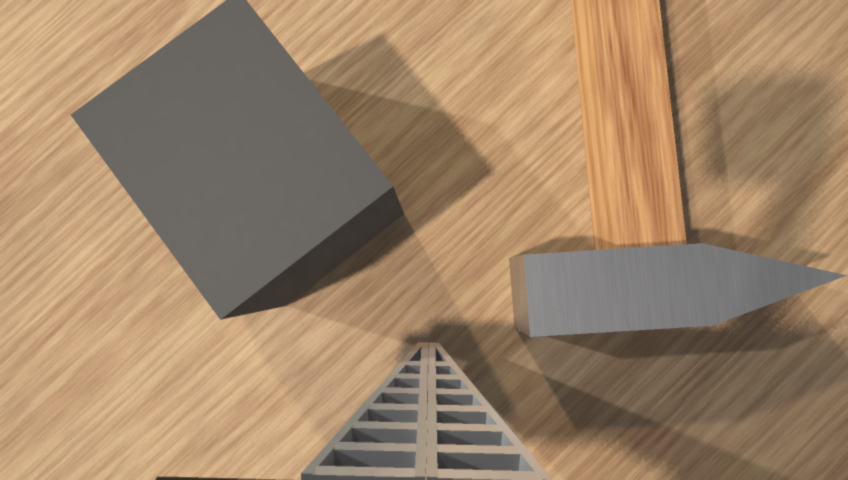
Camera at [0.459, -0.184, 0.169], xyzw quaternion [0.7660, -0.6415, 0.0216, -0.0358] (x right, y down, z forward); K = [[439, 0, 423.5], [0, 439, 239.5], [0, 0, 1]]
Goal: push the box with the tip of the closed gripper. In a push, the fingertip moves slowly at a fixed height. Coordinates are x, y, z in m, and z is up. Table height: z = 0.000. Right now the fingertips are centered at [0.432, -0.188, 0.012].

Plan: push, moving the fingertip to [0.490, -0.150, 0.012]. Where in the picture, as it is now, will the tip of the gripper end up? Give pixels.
[353, 175]

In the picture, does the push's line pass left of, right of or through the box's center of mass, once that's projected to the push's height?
Right of it

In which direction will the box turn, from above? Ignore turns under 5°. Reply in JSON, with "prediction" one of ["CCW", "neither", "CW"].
{"prediction": "CCW"}
